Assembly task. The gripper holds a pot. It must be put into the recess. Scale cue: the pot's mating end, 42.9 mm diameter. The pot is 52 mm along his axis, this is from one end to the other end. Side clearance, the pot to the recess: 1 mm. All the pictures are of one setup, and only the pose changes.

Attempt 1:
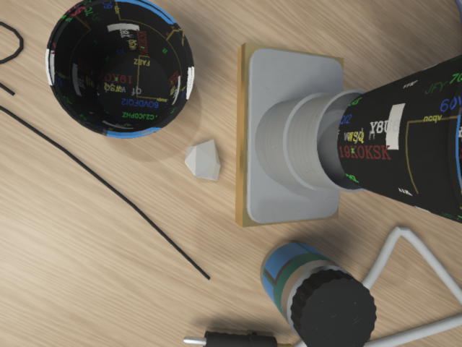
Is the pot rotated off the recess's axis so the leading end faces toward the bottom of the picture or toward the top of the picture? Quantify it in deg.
0.0°
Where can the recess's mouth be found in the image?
(355, 141)

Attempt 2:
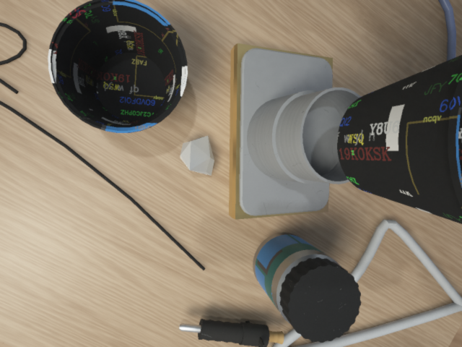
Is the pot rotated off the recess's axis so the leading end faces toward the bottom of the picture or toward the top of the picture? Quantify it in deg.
0.9° down
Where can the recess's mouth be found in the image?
(340, 136)

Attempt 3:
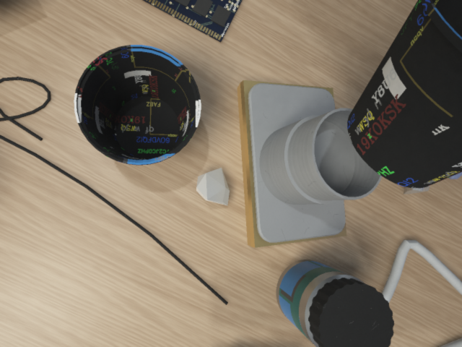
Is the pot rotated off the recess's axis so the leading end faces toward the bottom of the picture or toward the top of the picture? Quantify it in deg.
25.9° down
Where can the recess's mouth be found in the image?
(350, 153)
